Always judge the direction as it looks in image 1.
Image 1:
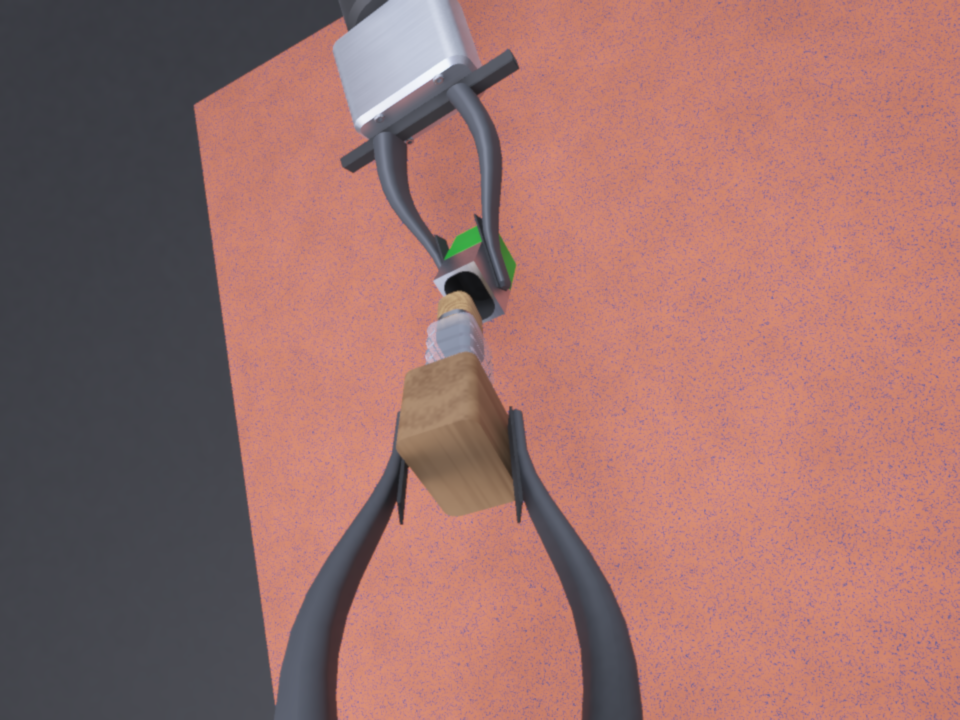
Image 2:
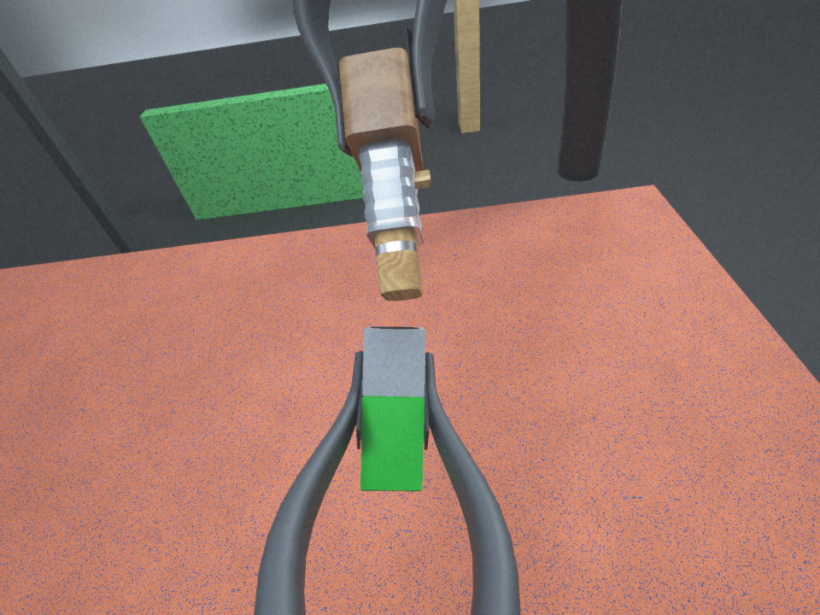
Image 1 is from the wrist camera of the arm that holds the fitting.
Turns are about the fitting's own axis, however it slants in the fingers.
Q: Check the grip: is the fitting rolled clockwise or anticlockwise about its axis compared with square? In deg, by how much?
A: Anticlockwise, 24°

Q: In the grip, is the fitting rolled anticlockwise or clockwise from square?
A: Anticlockwise
